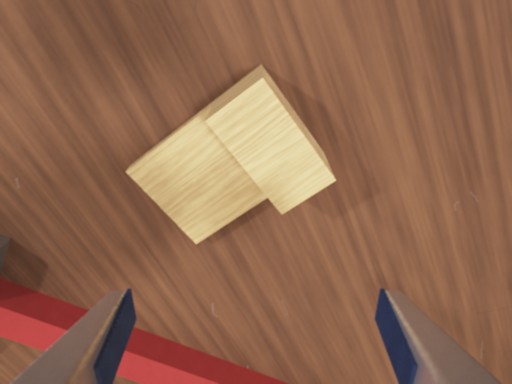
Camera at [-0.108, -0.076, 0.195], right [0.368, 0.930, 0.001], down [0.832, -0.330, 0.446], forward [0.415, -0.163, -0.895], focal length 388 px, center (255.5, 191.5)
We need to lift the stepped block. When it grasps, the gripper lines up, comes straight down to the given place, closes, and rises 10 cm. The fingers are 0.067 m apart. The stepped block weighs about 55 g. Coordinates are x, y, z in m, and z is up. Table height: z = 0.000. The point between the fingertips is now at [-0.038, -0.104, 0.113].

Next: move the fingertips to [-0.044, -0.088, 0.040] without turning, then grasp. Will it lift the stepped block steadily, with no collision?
No

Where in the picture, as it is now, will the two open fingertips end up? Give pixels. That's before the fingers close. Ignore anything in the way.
[205, 162] and [361, 162]

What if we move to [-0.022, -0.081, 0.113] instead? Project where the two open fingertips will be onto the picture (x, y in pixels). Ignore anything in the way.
[233, 318] and [470, 318]

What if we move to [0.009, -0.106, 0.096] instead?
[207, 363] and [390, 363]

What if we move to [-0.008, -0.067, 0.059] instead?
[284, 238] and [445, 238]

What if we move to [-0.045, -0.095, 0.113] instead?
[150, 273] and [404, 273]

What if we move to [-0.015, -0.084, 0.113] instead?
[232, 338] and [462, 338]

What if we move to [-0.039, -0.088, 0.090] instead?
[196, 235] and [406, 235]
